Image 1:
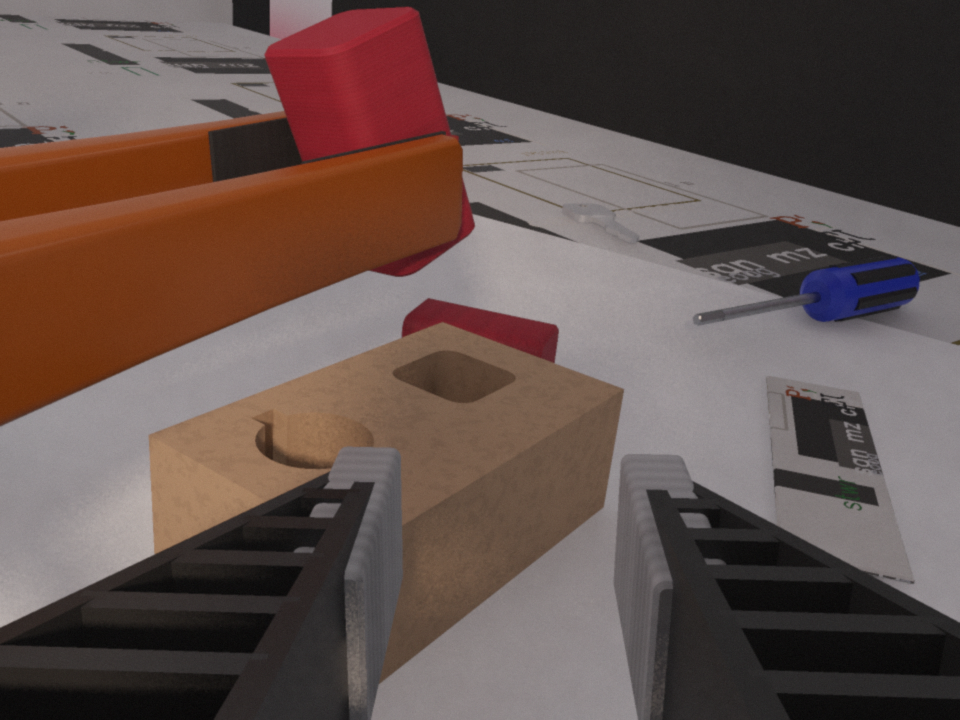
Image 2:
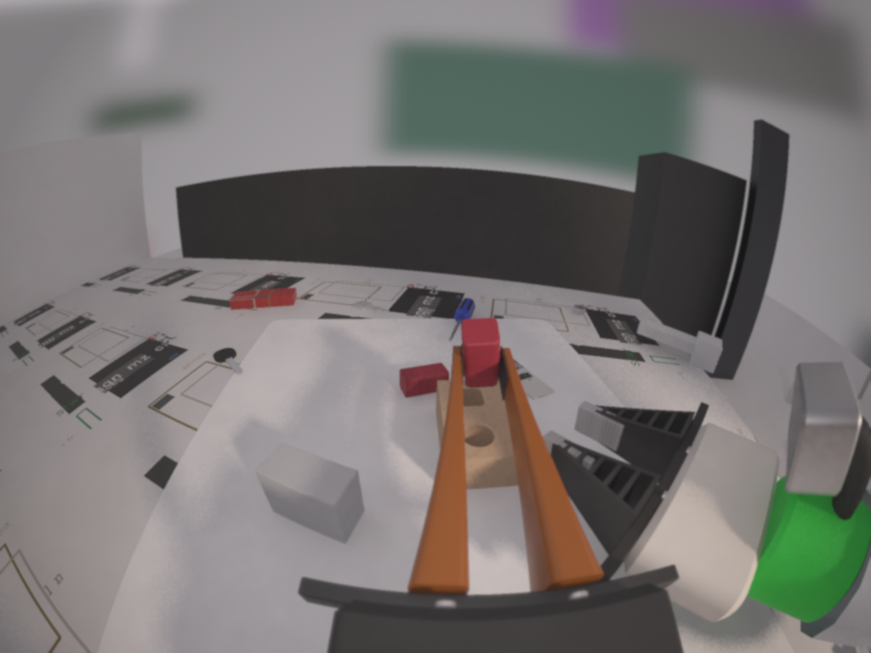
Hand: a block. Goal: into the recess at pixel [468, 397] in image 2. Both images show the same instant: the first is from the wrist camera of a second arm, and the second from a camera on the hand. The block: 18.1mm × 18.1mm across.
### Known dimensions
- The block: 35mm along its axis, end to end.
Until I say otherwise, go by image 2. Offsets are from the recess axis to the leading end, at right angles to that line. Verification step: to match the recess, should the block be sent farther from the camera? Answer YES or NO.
YES
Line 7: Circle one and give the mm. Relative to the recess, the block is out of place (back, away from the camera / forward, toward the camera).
Forward, toward the camera, 17.3 mm
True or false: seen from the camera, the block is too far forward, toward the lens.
True
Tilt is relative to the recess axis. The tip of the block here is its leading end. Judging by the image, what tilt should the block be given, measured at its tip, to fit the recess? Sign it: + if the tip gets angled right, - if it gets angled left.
-5°
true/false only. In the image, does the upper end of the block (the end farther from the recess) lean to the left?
true
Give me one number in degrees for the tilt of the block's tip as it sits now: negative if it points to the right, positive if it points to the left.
-5°
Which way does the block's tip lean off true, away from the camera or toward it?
Away
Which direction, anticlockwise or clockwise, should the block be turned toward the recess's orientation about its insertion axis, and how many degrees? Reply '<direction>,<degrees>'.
anticlockwise,6
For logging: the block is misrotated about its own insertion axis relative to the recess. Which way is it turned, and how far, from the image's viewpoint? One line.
clockwise 6 degrees
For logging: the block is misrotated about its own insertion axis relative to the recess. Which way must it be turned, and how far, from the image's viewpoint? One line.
counterclockwise 6 degrees
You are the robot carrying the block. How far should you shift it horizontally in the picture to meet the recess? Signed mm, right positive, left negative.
-5.5 mm
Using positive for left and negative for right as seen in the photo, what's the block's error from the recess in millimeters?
-5.5 mm
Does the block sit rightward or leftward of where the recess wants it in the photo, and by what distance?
Rightward, 5.5 mm
